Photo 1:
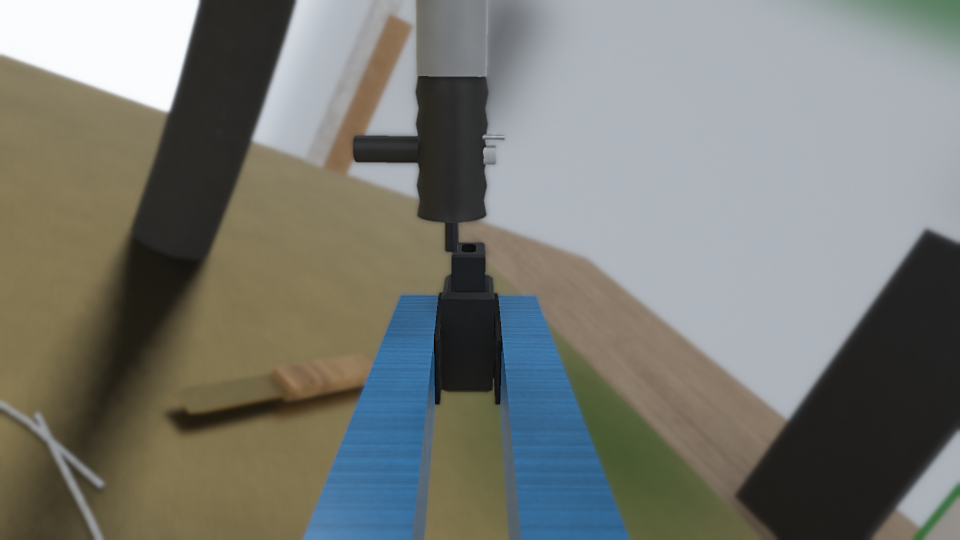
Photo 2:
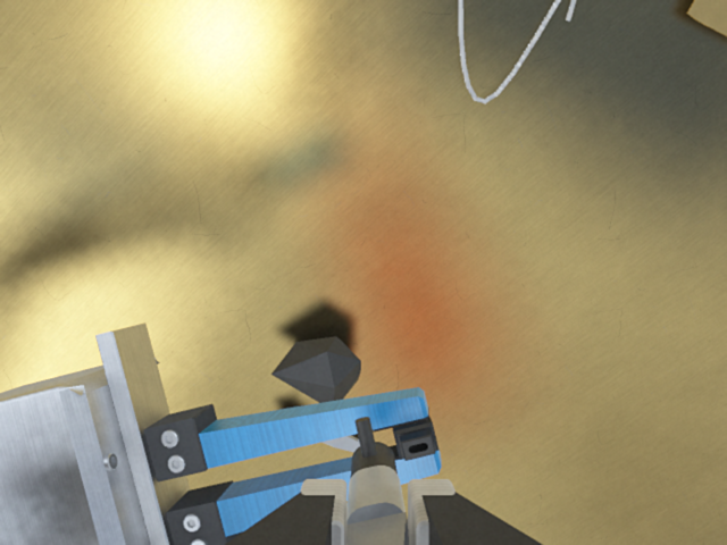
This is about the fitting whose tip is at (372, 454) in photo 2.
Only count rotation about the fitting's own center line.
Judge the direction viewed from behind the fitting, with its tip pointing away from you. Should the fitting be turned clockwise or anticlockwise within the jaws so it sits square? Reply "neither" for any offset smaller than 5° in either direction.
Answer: clockwise
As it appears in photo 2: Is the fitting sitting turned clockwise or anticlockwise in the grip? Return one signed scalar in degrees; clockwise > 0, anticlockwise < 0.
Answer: -12
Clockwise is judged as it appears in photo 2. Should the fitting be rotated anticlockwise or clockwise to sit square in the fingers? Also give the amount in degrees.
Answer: clockwise, 12°
